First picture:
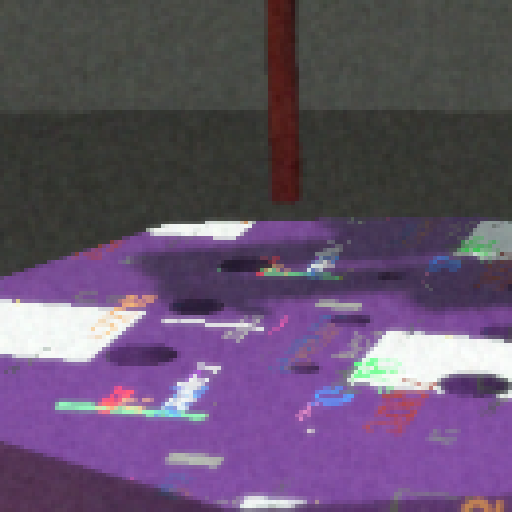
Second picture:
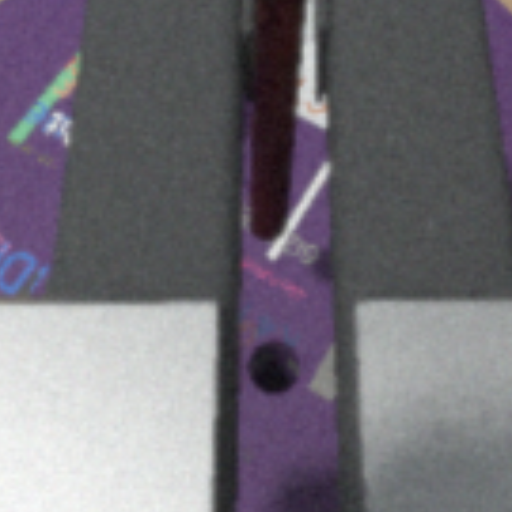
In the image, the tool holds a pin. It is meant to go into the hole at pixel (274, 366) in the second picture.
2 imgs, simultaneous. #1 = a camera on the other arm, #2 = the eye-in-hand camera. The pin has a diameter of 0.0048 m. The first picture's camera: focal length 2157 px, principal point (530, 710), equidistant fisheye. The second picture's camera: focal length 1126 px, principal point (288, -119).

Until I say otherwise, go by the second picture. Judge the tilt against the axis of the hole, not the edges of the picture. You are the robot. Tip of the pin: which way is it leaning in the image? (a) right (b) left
b
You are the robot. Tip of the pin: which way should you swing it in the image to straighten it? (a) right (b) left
a
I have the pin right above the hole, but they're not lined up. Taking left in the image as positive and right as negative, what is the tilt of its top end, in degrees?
-2°
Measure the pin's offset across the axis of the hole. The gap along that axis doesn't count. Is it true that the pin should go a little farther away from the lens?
No
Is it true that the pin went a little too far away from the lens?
Yes
